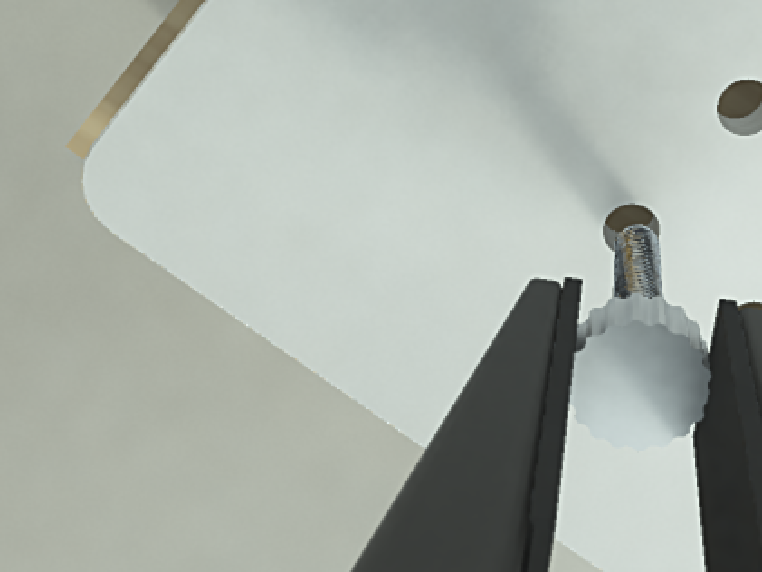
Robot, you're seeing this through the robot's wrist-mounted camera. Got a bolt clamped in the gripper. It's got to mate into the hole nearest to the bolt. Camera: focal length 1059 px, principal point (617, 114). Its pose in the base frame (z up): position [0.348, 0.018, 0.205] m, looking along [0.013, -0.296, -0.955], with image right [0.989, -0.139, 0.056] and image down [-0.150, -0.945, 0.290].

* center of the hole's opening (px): (631, 230)
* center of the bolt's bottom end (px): (637, 245)
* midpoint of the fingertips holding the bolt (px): (638, 358)
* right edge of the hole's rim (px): (659, 225)
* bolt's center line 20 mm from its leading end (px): (637, 316)
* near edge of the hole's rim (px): (626, 204)
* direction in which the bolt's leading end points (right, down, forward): [0.02, -0.28, 0.96]
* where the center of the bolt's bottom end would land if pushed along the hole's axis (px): (636, 237)
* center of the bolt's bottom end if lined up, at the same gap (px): (632, 238)
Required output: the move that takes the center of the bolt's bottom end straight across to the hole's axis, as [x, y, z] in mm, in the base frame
[-0.5, 1.1, 0.0]
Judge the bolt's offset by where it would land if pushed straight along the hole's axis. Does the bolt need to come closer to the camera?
Yes.
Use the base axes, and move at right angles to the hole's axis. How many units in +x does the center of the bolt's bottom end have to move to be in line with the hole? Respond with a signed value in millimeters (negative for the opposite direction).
-0.5
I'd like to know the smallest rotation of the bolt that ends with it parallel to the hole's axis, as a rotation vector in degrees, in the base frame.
[1, 4, 0]
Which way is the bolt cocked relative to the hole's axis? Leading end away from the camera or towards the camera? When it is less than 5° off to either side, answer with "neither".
neither
